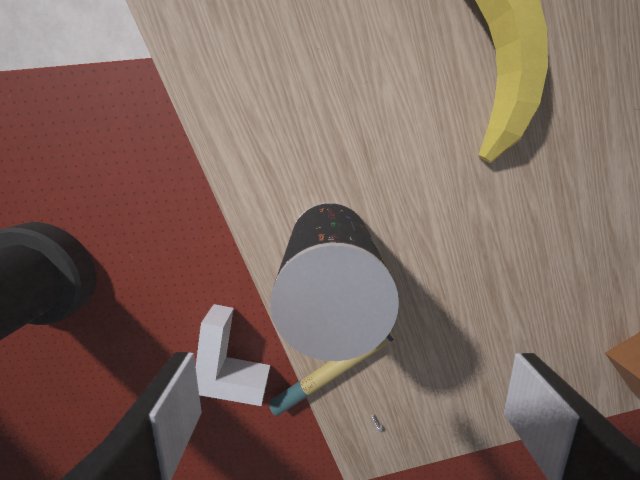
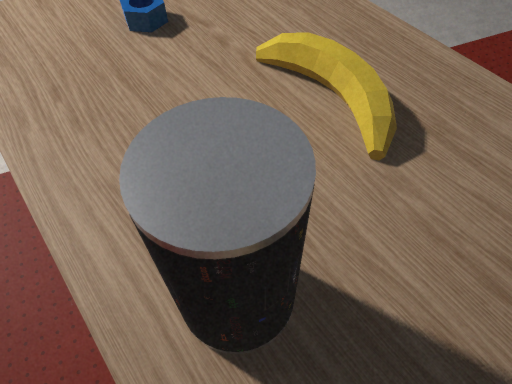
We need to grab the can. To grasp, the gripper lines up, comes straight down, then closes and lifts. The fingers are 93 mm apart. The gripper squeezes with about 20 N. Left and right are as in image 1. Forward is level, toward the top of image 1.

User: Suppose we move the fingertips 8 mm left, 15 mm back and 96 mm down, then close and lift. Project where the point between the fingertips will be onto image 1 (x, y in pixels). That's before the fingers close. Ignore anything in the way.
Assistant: (324, 290)

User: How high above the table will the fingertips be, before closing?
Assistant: 95 mm

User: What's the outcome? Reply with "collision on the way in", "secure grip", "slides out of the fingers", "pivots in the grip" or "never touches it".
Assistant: secure grip
